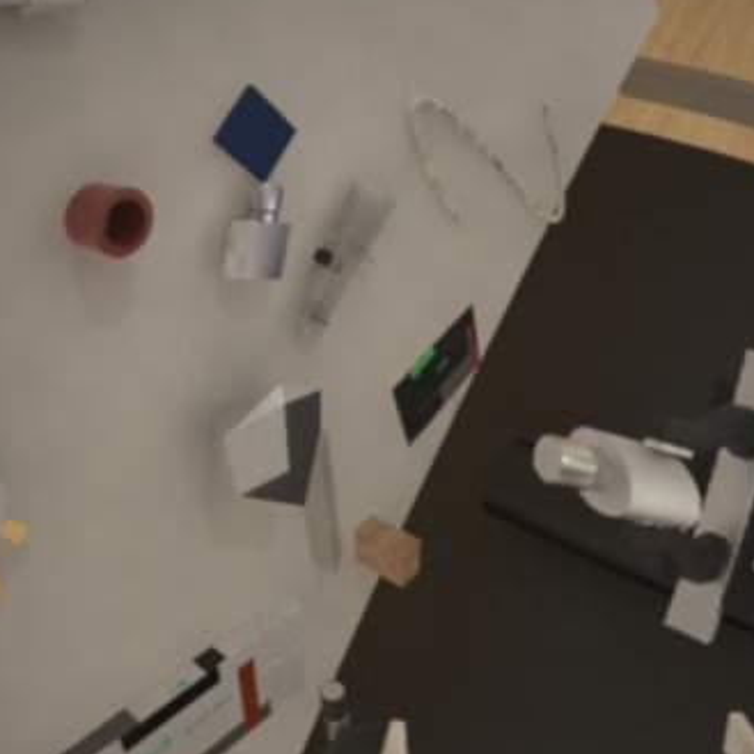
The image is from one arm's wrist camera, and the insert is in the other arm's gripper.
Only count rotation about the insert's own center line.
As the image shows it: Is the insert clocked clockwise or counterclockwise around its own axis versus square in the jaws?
Clockwise
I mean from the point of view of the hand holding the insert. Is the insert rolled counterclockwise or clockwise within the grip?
Counterclockwise
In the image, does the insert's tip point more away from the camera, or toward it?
Toward
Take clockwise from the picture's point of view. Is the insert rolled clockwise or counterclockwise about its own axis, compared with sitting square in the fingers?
Clockwise
